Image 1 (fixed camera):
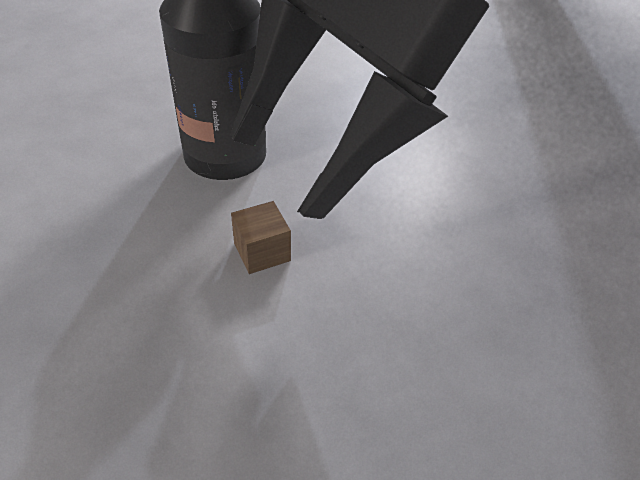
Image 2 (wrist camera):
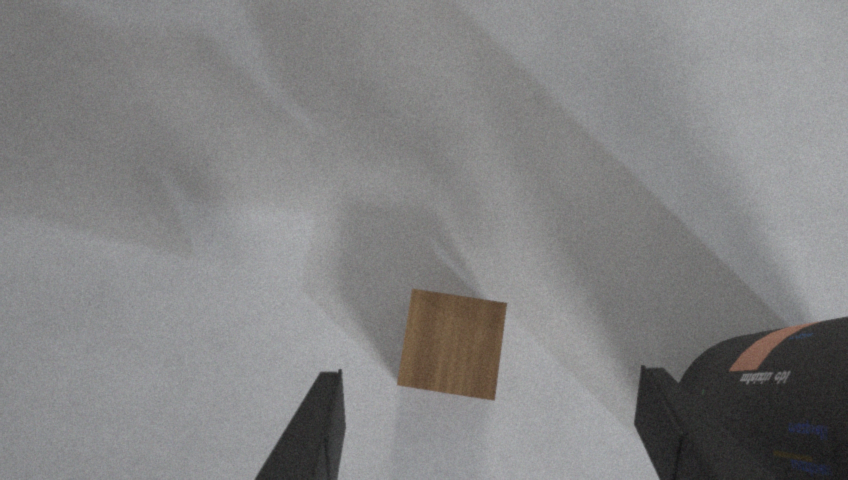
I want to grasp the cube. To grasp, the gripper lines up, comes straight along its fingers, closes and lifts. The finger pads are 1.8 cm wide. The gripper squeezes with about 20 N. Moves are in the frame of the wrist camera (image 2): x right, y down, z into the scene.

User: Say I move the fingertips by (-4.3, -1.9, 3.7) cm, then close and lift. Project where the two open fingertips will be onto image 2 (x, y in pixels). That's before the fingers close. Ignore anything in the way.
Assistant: (218, 308) and (458, 305)

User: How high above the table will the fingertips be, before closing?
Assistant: 2.0 cm

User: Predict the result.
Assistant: A finger hits the cube on the way in.

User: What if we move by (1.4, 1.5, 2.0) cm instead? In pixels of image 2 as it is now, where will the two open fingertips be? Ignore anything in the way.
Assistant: (402, 436) and (664, 433)

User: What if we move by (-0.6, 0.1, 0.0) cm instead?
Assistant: (320, 402) and (613, 398)
